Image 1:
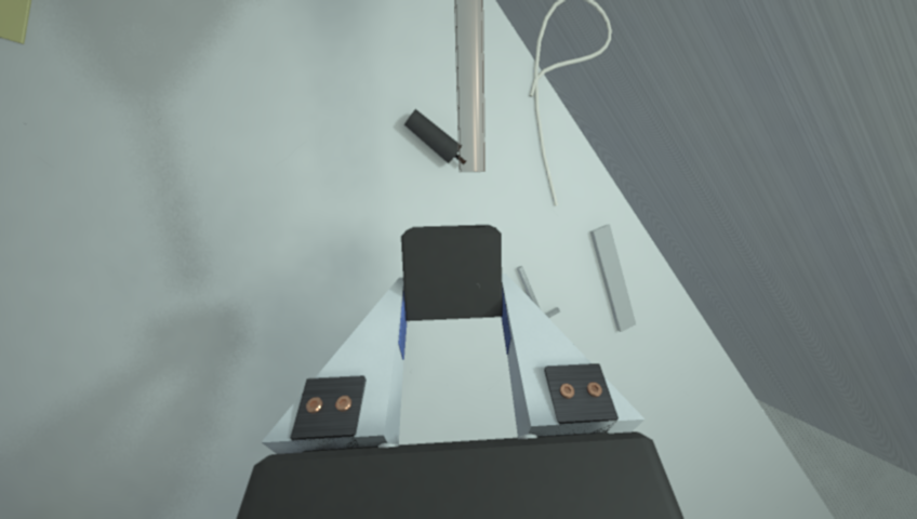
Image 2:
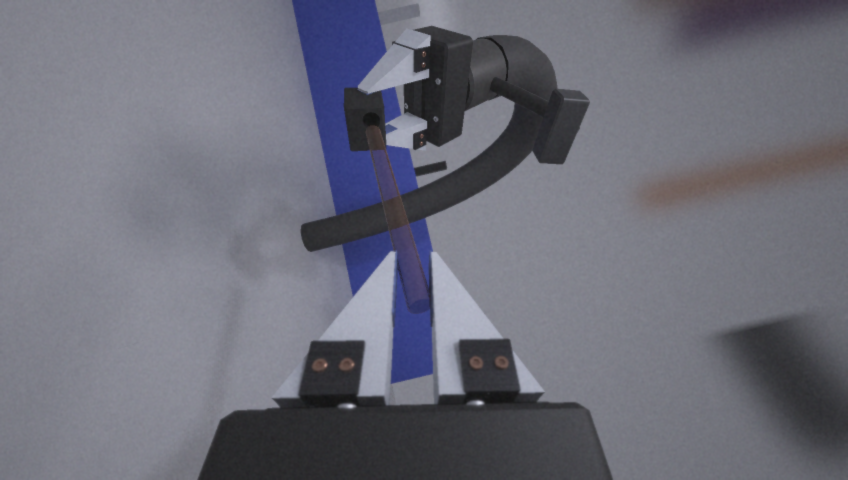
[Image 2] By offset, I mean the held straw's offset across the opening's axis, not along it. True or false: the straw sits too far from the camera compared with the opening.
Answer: False
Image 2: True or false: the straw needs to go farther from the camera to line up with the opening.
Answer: True
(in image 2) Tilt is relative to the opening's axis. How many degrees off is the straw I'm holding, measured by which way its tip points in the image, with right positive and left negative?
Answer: -4°
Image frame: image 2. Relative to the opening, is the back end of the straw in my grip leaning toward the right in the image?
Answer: Yes
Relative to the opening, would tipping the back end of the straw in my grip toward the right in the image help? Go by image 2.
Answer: No
